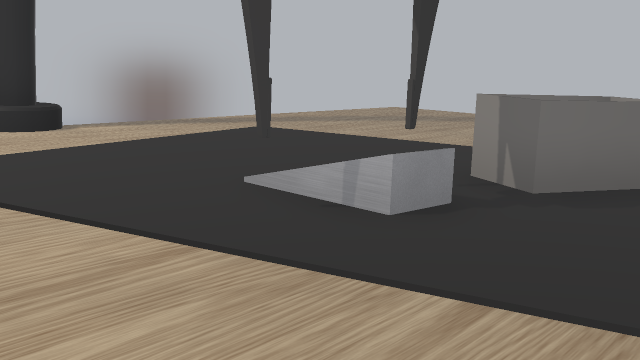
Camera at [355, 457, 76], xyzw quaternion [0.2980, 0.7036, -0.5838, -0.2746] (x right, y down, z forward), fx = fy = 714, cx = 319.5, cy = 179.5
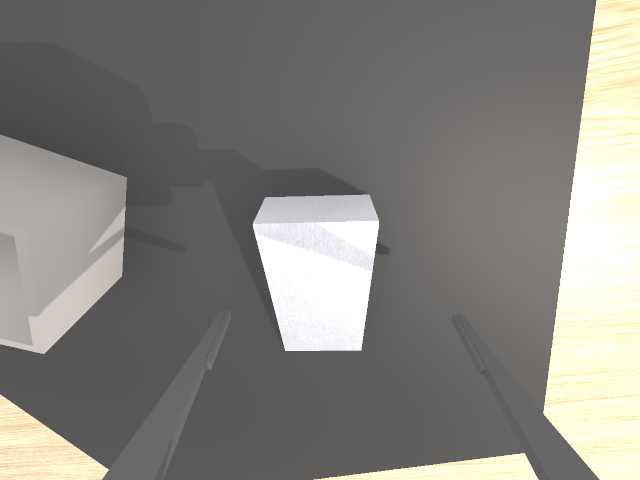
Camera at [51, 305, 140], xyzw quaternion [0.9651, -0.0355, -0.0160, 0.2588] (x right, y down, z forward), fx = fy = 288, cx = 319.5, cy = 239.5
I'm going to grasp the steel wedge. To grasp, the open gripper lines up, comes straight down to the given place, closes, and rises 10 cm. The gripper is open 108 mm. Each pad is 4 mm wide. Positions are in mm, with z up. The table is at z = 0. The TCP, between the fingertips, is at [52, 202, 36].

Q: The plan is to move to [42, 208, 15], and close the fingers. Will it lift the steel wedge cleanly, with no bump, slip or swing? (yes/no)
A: yes

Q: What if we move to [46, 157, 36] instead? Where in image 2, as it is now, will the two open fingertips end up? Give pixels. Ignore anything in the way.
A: [238, 372] and [427, 376]

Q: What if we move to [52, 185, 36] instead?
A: [238, 337] and [446, 340]

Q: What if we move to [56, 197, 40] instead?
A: [238, 326] and [461, 330]
